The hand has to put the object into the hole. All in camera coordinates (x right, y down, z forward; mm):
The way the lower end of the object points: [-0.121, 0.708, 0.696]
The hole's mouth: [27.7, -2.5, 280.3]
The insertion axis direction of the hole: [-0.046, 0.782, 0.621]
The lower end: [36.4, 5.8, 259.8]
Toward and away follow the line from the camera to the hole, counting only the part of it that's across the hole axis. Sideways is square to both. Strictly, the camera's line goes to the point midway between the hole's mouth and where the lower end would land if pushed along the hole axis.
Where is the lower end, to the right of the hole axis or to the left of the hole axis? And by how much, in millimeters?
Right, 12.2 mm
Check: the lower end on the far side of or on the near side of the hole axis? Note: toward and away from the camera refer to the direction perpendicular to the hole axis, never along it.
Near side
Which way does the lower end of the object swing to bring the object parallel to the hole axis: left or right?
Right
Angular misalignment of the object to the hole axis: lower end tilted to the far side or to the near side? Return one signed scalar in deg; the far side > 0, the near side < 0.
5.1
